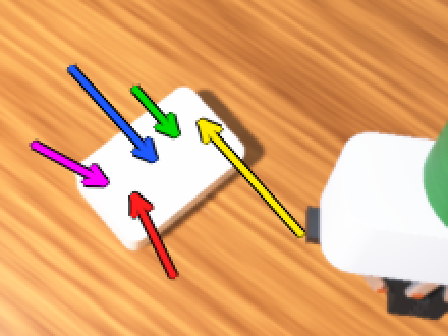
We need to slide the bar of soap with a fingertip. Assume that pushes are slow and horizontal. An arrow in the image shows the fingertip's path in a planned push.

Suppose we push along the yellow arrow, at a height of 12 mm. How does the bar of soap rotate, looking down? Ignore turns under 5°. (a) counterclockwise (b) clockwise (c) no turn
a
